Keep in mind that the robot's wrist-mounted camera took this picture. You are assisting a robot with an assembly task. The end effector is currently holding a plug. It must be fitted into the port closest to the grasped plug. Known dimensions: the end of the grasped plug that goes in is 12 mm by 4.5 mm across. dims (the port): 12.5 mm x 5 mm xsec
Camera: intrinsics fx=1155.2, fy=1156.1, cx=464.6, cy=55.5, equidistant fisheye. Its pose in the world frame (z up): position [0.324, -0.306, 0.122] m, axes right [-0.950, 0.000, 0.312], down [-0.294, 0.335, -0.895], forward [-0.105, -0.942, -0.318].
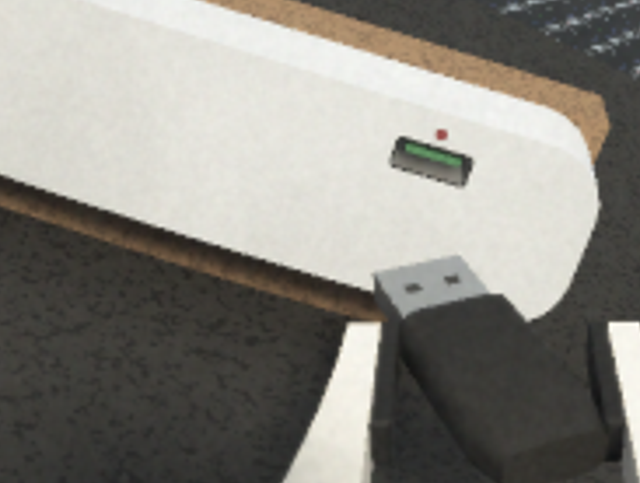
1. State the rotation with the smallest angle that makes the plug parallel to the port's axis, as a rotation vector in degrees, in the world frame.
[-6, 0, -23]

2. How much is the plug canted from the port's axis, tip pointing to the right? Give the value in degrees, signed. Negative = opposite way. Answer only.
-23

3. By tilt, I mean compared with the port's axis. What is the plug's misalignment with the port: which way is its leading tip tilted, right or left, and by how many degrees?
Left, 23 degrees

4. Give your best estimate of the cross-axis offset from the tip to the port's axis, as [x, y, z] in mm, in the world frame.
[-1.9, 0.0, -3.5]

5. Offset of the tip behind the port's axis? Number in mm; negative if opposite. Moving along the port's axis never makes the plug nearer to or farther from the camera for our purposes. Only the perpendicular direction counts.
-3.9

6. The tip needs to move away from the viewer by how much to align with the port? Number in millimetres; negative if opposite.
+3.9

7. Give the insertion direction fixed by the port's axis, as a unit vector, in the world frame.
[0.00, -1.00, 0.00]

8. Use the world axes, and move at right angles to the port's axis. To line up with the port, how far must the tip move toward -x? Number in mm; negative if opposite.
+1.9

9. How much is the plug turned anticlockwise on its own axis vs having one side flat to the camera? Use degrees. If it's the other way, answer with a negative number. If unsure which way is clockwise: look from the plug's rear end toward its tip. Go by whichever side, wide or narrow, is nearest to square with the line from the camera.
-29

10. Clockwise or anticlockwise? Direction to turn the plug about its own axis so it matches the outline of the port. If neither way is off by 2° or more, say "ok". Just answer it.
clockwise

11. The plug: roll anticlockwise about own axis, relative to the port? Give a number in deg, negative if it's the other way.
+18

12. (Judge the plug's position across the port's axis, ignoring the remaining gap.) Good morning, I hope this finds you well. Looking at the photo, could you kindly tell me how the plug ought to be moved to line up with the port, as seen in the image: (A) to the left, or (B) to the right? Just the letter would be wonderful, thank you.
B
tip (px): (416, 276)
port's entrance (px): (431, 162)
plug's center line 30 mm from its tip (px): (516, 409)
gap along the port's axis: 44.1 mm
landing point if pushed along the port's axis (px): (426, 140)
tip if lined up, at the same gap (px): (422, 302)
